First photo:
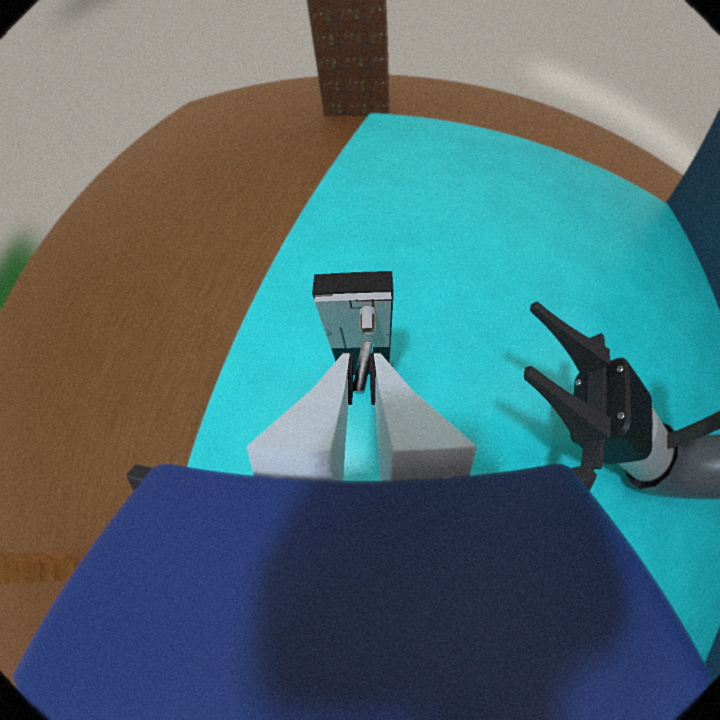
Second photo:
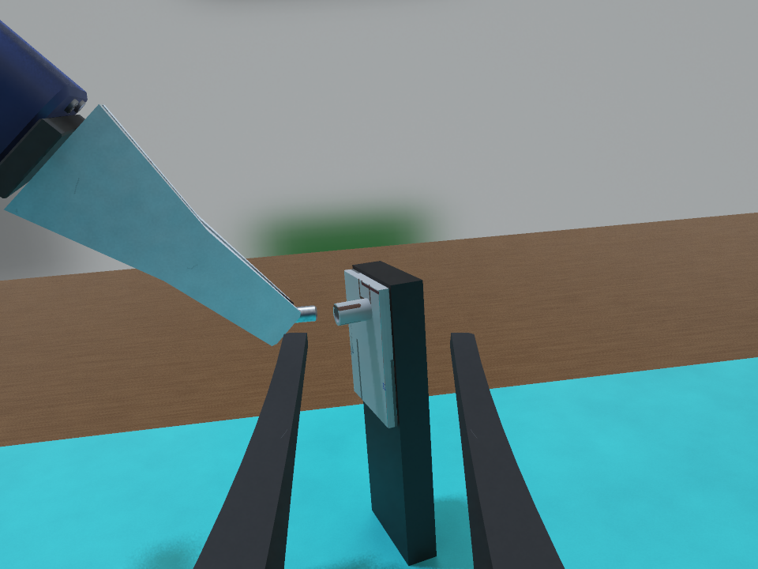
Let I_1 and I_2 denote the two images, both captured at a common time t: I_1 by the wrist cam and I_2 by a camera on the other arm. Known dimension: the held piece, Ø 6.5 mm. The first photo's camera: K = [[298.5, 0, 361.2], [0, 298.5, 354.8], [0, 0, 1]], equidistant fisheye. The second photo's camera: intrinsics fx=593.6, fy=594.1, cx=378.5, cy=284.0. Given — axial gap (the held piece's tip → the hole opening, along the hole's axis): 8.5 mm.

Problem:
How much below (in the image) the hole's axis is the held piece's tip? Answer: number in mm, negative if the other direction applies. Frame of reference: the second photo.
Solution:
-2

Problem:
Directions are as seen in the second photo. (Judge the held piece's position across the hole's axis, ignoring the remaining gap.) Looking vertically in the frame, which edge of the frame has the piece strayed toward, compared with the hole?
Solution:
The top edge

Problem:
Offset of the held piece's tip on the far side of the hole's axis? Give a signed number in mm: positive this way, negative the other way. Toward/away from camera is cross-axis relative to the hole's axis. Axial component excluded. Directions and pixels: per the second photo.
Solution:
-1

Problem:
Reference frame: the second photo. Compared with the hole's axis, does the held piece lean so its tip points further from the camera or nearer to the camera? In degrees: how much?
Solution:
Nearer, 9.6 degrees

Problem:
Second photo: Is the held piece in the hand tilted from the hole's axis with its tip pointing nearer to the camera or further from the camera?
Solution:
Nearer
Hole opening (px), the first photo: [367, 331]
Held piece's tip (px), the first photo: [367, 343]
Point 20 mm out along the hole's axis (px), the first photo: [368, 363]
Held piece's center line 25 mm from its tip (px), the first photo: [359, 385]
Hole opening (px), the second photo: [336, 314]
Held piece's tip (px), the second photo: [316, 312]
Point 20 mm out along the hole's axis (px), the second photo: [290, 323]
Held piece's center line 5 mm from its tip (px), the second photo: [304, 314]
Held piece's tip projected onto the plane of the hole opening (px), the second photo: [336, 309]
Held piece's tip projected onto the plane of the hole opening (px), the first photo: [367, 329]
